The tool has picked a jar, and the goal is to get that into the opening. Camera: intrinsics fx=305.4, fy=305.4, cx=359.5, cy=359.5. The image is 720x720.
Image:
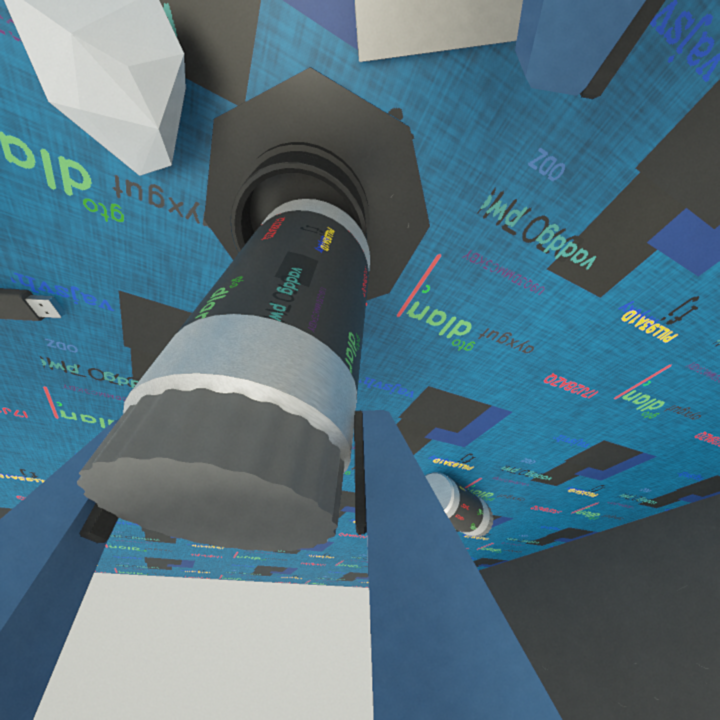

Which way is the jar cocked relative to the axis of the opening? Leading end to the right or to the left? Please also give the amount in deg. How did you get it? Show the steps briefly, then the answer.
Leading end at (315, 257)
50 mm back along its center line: (286, 332)
If it were straight, that would be at (301, 333)
The difference has a component of 15.2 px to the left
At about 3.35 px/mm, that's 15.2 / 3.35 = 4.5 mm
Its tail end leans asin(4.5 / 50) = 5° that way, so its leading end points to the right
Answer: right, 5°
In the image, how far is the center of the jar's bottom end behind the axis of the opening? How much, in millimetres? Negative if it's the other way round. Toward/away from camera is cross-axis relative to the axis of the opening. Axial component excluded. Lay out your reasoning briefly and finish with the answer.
Leading end at (315, 257), opening at (300, 240)
Gap along the axis ≈ 3.3 mm
Pushed straight in, it lands at (315, 253)
Its miss has a component of 8.5 px away from the viewer
Scale that way ≈ 2.24 px/mm
Offset = 8.5 / 2.24 = 3.8 mm
Answer: 3.8
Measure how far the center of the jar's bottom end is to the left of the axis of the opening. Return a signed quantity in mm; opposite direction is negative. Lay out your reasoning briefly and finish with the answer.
Leading end at (315, 257), opening at (300, 240)
Gap along the axis ≈ 3.3 mm
Pushed straight in, it lands at (315, 253)
Its miss has a component of 18.0 px to the right
Scale that way ≈ 2.44 px/mm
Offset = 18.0 / 2.44 = 7.4 mm
Answer: -7.4
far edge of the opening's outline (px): (290, 288)
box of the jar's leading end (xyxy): [264, 203, 365, 300]
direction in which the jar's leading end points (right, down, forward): [0.07, -0.70, 0.71]
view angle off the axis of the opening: 25°
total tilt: 5°
